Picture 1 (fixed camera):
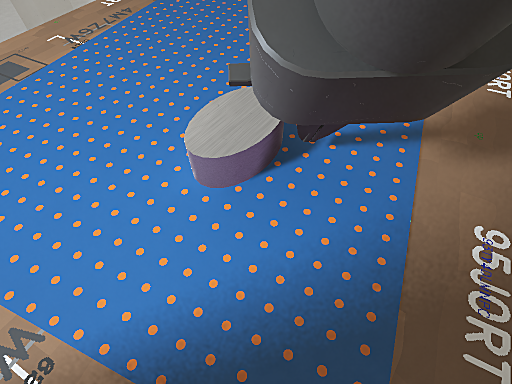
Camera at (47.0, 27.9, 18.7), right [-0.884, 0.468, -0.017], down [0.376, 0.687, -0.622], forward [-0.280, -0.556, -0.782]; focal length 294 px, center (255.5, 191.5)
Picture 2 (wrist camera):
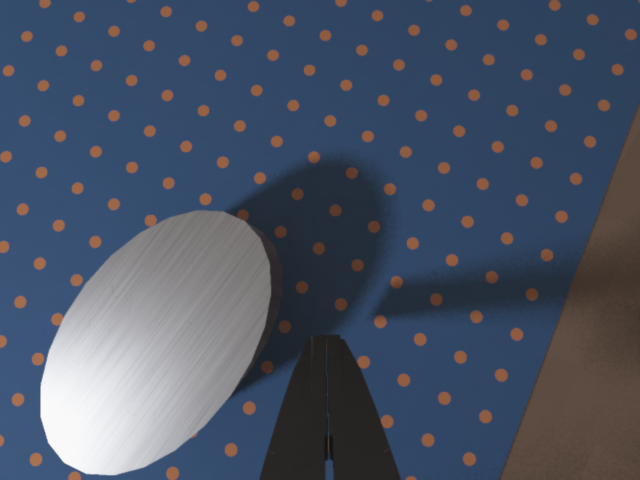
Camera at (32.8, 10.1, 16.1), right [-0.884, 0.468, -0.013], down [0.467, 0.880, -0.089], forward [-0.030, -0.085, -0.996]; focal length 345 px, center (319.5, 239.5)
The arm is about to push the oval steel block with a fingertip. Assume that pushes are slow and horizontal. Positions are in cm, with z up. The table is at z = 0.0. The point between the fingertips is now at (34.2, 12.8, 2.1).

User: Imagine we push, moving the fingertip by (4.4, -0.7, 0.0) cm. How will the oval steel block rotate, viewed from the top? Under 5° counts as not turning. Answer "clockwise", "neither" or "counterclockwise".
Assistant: clockwise

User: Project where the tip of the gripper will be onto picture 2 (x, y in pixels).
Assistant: (218, 383)

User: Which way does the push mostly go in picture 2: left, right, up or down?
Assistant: left

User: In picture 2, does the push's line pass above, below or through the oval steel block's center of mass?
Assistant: Below it

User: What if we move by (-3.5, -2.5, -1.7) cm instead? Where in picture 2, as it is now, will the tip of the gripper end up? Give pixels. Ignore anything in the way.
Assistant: (367, 252)
